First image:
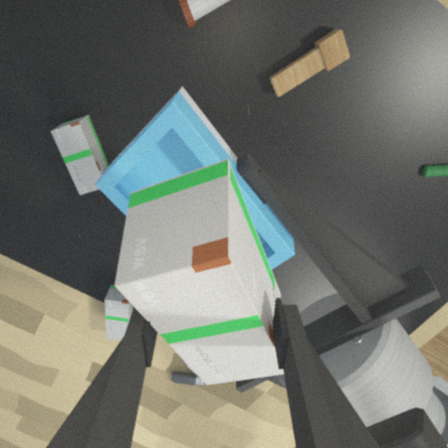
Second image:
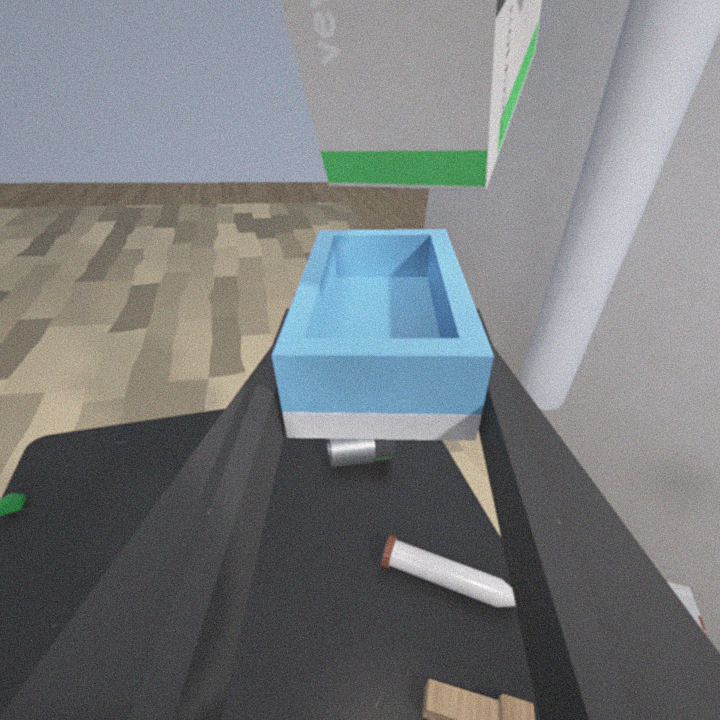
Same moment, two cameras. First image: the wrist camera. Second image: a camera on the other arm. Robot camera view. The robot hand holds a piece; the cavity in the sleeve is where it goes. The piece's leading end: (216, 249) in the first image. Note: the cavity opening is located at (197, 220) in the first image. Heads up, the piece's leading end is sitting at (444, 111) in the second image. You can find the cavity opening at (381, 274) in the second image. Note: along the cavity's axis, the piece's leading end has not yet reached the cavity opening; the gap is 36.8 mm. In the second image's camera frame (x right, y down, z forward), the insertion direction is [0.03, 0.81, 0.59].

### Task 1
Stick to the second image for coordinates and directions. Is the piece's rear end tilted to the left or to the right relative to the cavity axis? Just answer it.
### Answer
left
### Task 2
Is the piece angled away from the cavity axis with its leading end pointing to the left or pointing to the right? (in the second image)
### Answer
right
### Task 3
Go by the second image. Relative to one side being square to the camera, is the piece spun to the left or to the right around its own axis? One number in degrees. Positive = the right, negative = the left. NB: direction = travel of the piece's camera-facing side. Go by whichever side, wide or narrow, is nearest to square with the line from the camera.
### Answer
-15
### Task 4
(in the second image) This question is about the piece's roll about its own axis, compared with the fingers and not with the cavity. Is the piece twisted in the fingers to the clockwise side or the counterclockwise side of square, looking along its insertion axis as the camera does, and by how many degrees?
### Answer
the counterclockwise side, 21 degrees
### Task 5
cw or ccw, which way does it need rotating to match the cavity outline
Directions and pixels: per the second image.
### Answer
ccw
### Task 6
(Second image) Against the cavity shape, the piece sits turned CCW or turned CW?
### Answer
CW
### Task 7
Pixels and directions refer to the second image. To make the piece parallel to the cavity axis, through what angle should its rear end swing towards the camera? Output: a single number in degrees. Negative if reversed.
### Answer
-17
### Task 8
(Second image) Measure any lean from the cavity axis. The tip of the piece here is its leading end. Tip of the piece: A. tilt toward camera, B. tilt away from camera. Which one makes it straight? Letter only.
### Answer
A
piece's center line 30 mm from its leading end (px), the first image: (214, 329)
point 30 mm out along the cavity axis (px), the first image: (187, 259)
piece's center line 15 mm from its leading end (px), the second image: (442, 21)
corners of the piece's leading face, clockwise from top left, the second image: (419, 62), (535, 52), (485, 191), (329, 186)
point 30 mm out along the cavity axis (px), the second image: (382, 148)
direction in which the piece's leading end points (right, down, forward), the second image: [0.19, 0.60, 0.77]
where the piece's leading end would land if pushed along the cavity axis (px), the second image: (430, 275)
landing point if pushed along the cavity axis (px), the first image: (223, 202)
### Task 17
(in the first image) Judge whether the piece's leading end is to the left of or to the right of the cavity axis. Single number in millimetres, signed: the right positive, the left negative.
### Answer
8.4
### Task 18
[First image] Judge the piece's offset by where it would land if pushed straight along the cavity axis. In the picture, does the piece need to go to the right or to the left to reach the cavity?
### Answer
It needs to go to the left.
